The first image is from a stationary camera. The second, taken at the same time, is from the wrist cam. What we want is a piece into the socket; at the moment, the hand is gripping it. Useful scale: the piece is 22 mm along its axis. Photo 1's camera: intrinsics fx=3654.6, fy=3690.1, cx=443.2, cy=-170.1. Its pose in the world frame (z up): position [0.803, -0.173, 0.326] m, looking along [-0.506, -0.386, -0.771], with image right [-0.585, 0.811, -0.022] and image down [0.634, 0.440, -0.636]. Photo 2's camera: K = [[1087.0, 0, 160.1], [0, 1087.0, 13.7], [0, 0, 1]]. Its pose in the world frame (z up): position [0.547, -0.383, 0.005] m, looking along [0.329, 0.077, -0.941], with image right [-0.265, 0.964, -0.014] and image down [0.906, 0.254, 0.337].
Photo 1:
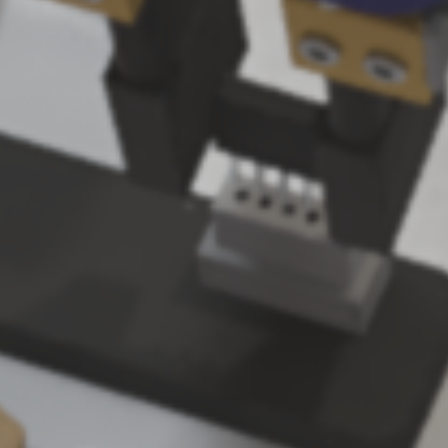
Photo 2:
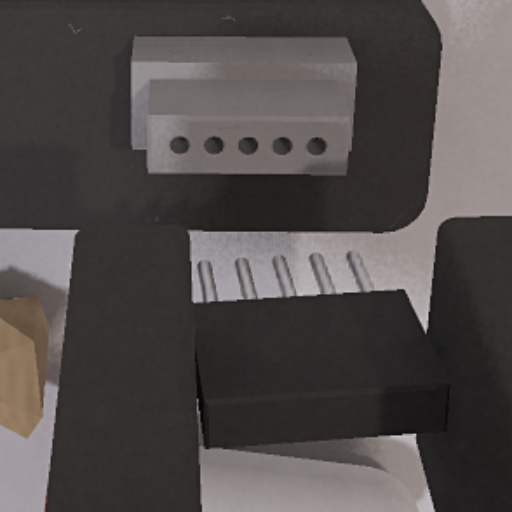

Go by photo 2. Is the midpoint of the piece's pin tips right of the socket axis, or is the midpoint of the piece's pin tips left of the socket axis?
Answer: right
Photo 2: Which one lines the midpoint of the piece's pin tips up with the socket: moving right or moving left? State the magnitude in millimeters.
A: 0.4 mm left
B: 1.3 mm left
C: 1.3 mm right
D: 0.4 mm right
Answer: B
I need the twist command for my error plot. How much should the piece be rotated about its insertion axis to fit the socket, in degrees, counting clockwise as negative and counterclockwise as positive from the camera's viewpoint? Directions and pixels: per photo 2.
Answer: -2°
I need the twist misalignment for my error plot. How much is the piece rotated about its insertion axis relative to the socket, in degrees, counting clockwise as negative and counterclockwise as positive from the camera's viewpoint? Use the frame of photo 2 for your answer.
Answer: 2°
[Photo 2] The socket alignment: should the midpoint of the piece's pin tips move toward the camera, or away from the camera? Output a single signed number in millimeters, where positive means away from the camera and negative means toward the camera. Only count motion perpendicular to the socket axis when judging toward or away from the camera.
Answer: -5.9
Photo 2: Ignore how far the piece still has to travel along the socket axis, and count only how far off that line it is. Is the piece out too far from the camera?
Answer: Yes
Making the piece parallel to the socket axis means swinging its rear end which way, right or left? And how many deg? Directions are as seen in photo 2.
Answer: left, 5 degrees
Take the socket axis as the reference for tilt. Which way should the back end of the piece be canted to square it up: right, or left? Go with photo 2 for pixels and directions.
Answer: It should be canted left.
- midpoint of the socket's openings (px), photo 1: [288, 209]
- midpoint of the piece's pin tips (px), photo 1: [283, 195]
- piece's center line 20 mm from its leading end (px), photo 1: [286, 111]
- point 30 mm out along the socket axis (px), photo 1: [276, 80]
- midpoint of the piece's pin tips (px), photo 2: [278, 261]
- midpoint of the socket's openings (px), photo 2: [248, 146]
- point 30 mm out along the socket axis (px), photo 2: [272, 324]
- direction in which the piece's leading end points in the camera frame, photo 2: [-0.07, -0.33, 0.94]
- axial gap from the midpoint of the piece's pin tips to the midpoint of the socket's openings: 12.3 mm
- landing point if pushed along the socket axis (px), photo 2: [268, 196]
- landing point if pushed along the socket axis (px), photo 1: [288, 246]
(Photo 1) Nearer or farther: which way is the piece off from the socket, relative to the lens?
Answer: Nearer
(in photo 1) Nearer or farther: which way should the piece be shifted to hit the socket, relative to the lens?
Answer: Farther
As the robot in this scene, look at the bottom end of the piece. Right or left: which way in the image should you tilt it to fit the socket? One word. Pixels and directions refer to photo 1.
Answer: right
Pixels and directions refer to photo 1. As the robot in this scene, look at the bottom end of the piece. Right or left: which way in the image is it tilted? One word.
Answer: left
